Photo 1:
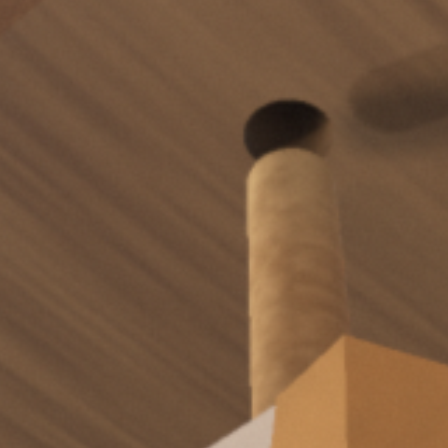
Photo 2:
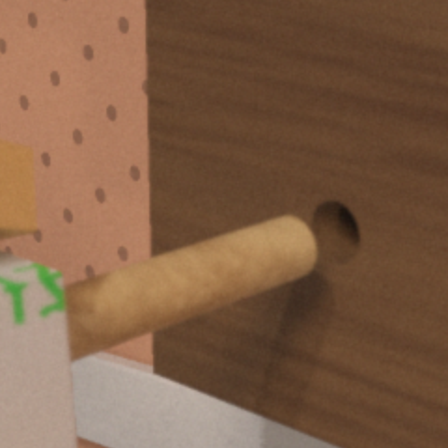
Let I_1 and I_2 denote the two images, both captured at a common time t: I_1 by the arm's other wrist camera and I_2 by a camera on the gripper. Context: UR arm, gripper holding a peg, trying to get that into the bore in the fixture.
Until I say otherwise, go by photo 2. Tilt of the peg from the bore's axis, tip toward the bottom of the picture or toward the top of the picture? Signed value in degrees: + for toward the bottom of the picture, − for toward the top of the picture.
-3
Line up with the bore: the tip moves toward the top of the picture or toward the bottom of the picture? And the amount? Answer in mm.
0.3 mm up
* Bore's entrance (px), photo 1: (288, 136)
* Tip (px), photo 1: (291, 184)
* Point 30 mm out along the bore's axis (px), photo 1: (294, 429)
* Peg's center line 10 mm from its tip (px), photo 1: (296, 270)
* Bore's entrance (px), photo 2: (335, 232)
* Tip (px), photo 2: (292, 246)
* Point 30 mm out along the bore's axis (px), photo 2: (92, 295)
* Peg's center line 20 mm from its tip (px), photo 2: (133, 301)
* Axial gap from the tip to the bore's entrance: 6.2 mm
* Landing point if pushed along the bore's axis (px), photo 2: (335, 235)
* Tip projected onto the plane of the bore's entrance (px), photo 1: (290, 133)
